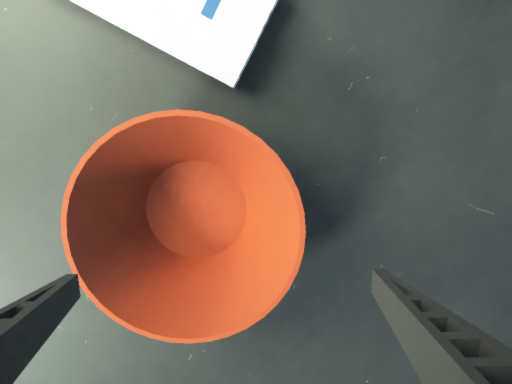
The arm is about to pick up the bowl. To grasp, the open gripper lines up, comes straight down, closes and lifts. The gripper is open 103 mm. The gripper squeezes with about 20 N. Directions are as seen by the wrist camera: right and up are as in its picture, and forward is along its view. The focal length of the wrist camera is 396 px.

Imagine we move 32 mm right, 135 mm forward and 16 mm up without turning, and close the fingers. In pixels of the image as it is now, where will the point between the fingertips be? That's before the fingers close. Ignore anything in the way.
(286, 215)

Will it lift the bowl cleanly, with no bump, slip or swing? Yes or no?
No

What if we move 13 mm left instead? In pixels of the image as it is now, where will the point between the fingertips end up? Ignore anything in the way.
(189, 283)

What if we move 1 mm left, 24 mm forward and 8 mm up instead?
(228, 249)

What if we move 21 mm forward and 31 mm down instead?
(229, 346)

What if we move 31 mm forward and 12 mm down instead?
(231, 293)

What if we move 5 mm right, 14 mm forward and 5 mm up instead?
(242, 262)

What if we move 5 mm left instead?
(212, 283)

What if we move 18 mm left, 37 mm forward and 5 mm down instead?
(191, 275)
